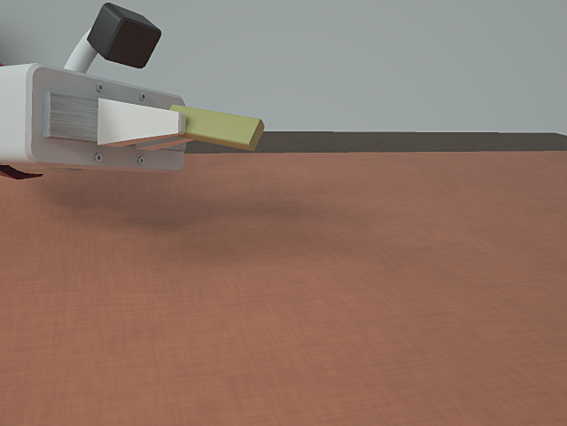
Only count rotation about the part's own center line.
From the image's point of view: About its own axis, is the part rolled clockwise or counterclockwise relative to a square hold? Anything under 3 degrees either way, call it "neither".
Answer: Clockwise
